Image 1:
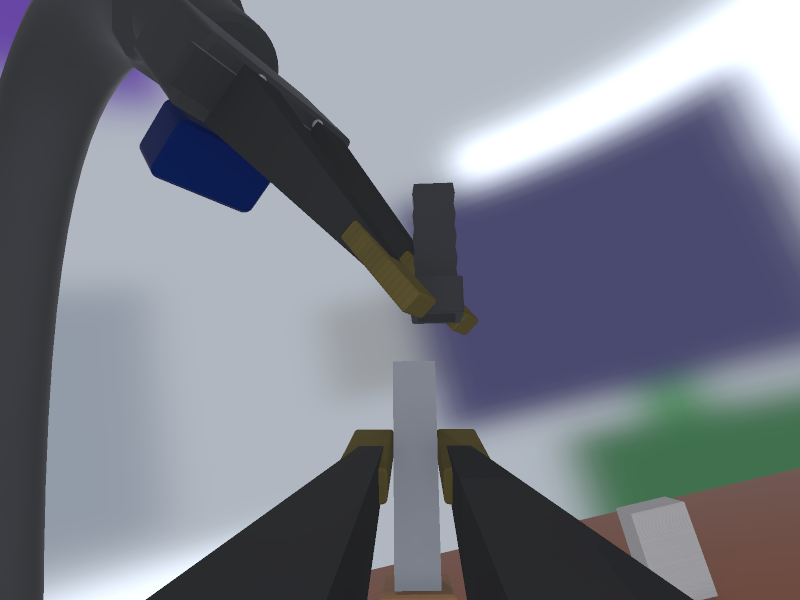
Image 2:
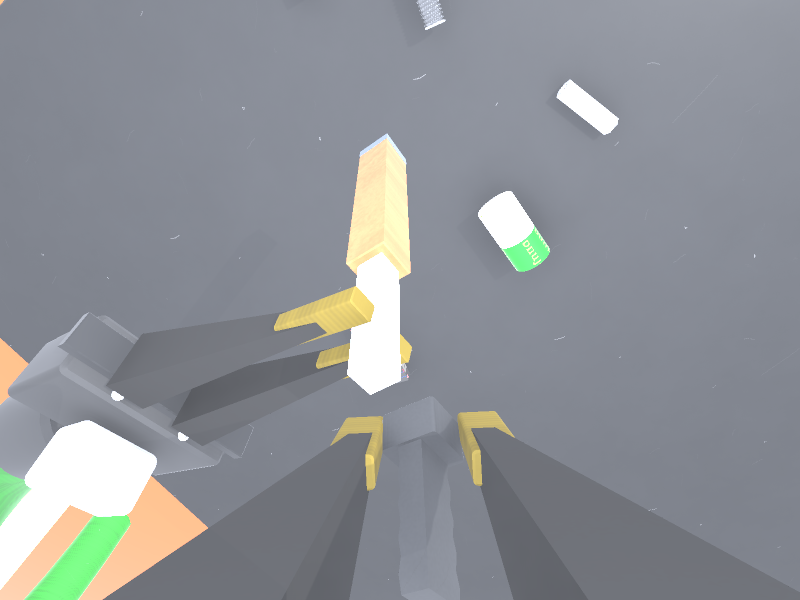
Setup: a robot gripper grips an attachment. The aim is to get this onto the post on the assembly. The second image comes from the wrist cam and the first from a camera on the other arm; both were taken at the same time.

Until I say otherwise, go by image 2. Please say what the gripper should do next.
Turn the attachment 3° counterclockwise, as seen from its back end. Shift the attachment 13 mm left. Then push it straight on.

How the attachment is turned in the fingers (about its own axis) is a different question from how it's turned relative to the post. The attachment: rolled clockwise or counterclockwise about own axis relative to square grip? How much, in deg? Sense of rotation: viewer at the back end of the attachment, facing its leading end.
Counterclockwise, 29°
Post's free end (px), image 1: [413, 363]
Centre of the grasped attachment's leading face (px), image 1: [437, 318]
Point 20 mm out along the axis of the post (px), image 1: [412, 293]
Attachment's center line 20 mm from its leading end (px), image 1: [435, 255]
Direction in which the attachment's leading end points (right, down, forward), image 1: [0.01, 0.97, -0.26]
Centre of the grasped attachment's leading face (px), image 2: [421, 420]
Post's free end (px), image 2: [374, 377]
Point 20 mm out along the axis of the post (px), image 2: [371, 436]
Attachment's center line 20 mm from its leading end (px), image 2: [425, 491]
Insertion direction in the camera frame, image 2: [-0.01, -0.63, 0.77]
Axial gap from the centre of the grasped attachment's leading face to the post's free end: 15 mm
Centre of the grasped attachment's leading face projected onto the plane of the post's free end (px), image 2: [419, 377]
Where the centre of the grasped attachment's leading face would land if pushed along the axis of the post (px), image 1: [438, 368]
